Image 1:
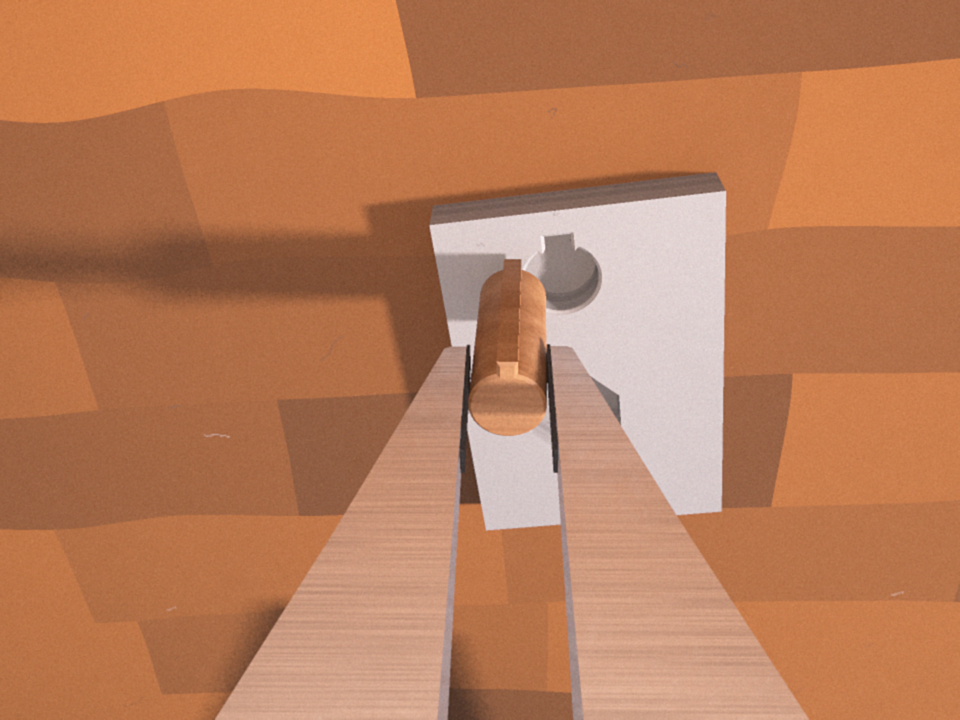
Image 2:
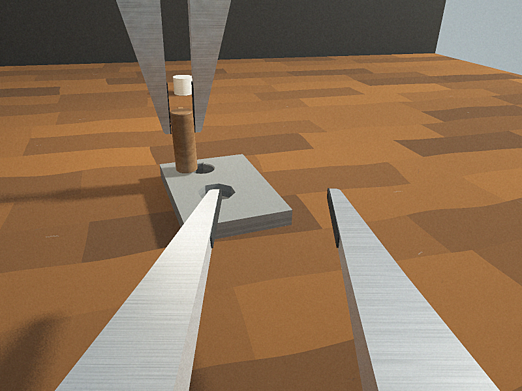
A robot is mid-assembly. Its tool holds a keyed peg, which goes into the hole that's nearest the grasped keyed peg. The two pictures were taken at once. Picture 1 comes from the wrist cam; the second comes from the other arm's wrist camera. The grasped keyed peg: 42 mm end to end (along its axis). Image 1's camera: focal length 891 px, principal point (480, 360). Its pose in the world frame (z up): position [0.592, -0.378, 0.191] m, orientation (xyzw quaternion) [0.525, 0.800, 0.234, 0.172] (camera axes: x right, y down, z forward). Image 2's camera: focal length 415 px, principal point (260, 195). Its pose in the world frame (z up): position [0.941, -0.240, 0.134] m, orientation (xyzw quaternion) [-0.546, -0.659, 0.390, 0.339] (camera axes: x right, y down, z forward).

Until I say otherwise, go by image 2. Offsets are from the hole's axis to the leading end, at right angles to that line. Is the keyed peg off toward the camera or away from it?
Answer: toward
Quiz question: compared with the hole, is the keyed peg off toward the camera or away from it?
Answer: Toward it
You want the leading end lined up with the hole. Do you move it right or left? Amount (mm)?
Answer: right, 10.8 mm
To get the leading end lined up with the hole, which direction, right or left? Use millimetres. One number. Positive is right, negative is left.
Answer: 10.8
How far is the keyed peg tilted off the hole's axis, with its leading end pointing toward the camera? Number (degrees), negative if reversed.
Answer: 0
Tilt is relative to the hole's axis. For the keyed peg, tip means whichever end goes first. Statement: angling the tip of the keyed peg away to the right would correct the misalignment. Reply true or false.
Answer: false
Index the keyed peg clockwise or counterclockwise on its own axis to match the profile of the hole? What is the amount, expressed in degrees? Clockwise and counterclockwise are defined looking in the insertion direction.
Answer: counterclockwise, 7°
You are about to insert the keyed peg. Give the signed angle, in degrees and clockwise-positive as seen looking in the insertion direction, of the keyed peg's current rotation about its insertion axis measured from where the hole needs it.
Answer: +7°
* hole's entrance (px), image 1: (561, 279)
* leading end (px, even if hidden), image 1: (512, 296)
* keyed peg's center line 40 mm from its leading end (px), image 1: (507, 399)
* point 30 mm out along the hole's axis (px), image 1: (568, 351)
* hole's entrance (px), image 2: (202, 168)
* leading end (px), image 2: (186, 169)
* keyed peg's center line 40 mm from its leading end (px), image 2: (181, 114)
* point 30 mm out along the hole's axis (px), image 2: (200, 128)
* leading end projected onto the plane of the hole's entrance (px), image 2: (187, 171)
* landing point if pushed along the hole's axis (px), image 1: (512, 292)
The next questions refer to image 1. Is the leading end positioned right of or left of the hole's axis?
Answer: left
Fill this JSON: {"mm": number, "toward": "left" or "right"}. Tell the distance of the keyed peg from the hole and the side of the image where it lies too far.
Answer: {"mm": 11.3, "toward": "left"}
